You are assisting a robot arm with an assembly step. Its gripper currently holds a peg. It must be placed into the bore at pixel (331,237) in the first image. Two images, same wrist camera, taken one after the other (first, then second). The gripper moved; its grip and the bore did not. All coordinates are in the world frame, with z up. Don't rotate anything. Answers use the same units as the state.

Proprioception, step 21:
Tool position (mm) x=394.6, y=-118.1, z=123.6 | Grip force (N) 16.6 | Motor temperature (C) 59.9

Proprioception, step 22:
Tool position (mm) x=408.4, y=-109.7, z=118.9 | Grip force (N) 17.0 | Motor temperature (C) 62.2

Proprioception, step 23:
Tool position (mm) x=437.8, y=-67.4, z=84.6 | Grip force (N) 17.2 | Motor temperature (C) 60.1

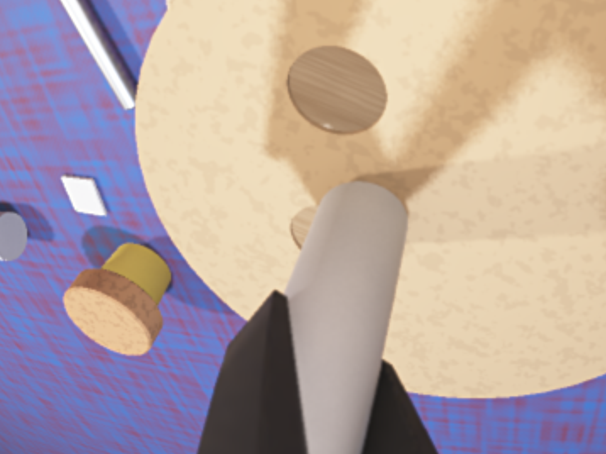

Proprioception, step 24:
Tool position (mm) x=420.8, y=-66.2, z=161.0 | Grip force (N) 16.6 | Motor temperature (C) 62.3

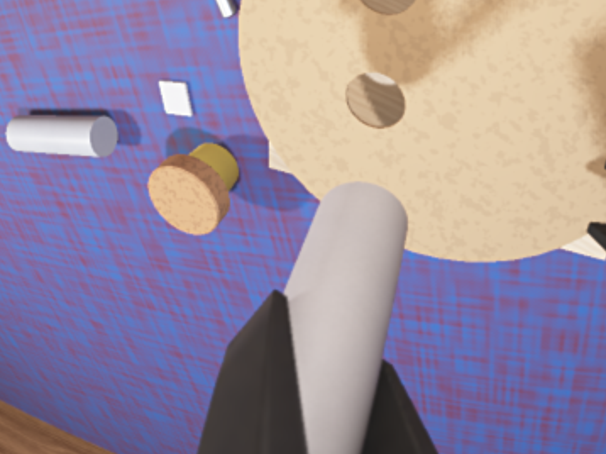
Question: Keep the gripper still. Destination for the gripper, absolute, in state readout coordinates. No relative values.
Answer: x=420.8, y=-66.2, z=161.0

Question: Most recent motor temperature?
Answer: 62.3 C

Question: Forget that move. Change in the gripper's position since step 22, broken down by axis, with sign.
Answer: x=12.4, y=43.5, z=42.1
